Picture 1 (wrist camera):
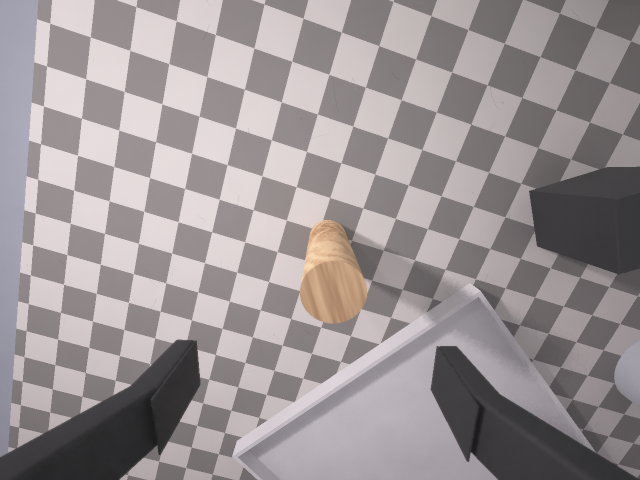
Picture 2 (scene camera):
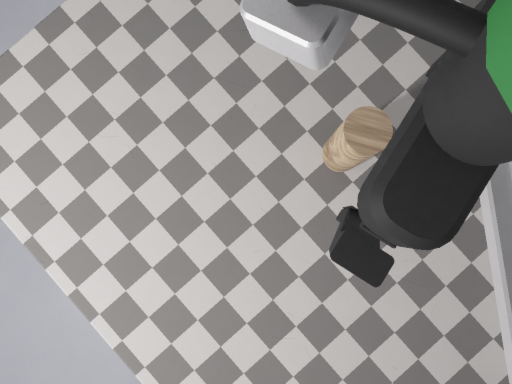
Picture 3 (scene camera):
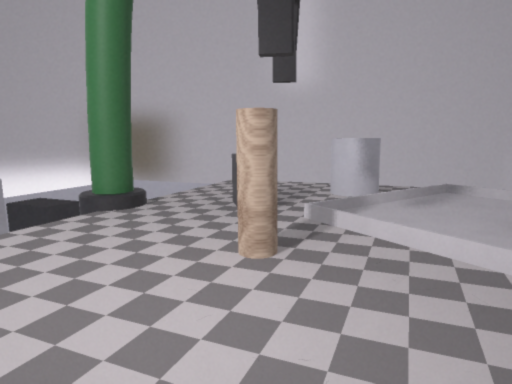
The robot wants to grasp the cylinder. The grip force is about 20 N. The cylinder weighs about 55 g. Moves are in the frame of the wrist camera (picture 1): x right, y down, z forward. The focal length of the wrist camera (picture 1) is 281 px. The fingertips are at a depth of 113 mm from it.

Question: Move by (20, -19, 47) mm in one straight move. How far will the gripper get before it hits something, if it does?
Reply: All the way

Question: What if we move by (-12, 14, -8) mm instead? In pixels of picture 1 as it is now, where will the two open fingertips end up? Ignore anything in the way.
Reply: (157, 410) and (410, 415)

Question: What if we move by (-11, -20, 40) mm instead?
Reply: (210, 293) and (383, 297)

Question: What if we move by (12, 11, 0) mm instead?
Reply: (228, 391) and (463, 396)

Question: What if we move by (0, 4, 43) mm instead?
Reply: (232, 335) and (402, 339)

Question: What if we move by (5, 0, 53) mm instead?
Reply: (246, 323) and (405, 326)

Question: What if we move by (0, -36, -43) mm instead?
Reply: (122, 291) and (504, 300)

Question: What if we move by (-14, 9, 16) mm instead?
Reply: (184, 367) and (389, 372)

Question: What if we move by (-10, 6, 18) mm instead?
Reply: (193, 359) and (396, 364)
